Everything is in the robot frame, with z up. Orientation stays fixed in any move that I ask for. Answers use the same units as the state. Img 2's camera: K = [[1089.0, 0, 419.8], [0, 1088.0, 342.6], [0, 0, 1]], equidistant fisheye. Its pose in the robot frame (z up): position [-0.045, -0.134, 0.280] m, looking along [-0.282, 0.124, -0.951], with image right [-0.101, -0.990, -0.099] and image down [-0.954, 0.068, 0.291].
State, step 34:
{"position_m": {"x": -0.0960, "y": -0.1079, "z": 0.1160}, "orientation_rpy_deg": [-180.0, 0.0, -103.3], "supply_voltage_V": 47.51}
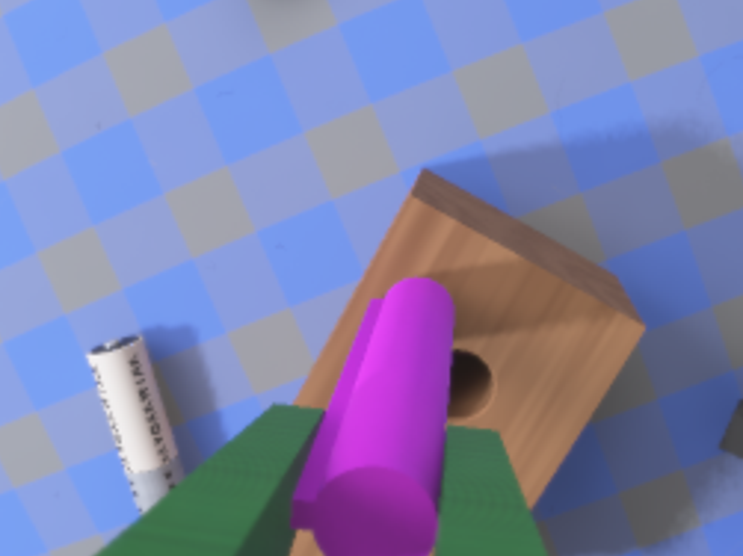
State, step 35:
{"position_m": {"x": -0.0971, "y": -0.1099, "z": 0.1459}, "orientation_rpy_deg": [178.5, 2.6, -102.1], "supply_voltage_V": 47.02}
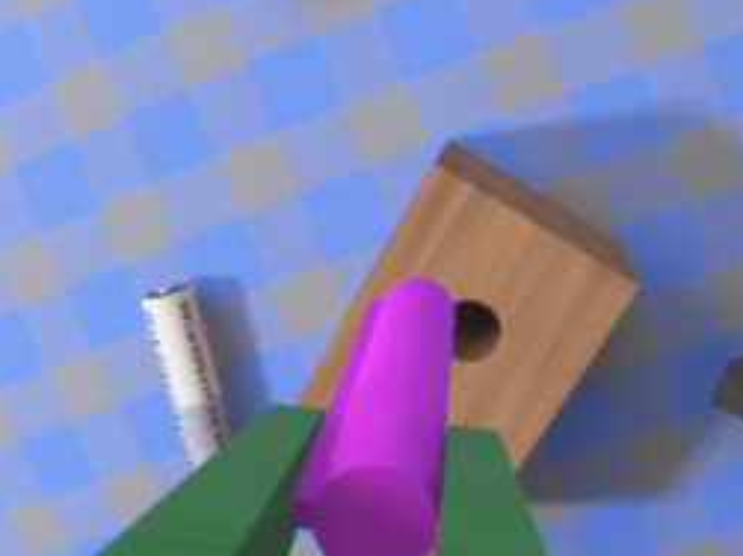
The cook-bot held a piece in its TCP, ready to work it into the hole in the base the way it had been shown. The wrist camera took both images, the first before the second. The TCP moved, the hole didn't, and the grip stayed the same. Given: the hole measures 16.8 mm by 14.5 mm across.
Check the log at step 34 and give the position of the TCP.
{"x": -0.0960, "y": -0.1079, "z": 0.1160}

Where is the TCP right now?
{"x": -0.0971, "y": -0.1099, "z": 0.1459}
